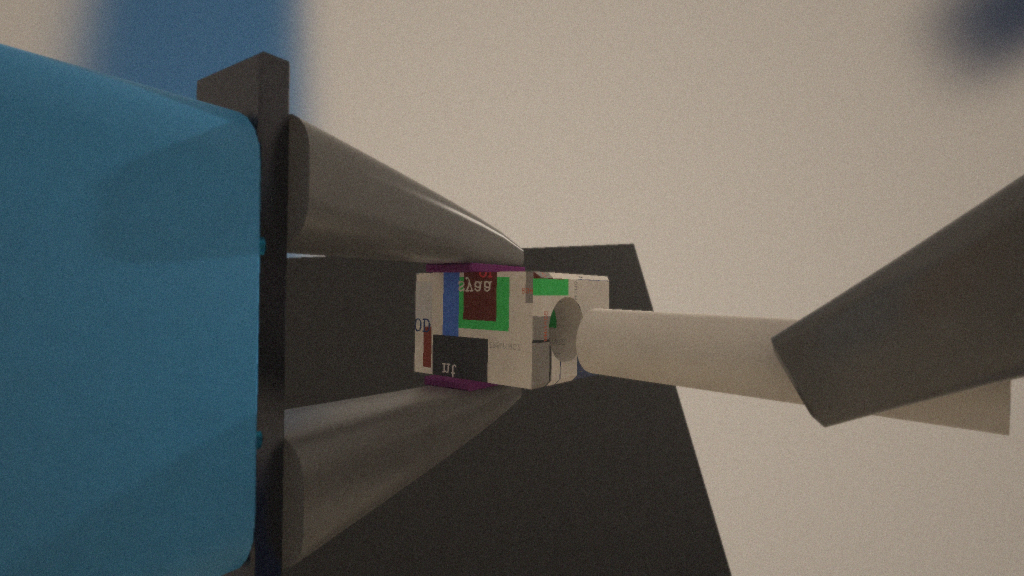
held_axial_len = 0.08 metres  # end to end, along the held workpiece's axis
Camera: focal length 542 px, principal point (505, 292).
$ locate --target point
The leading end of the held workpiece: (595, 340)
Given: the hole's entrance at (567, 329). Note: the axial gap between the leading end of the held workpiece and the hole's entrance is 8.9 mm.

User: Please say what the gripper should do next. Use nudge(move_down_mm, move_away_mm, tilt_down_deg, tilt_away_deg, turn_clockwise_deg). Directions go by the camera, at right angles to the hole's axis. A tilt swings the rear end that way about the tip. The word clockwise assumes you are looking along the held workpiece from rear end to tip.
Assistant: nudge(-2.5, 0.0, -1, 5, 0)
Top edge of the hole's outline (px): (569, 296)
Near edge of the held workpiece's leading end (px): (576, 339)
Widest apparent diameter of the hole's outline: 66 px
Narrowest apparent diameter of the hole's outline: 35 px
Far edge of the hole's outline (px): (583, 330)
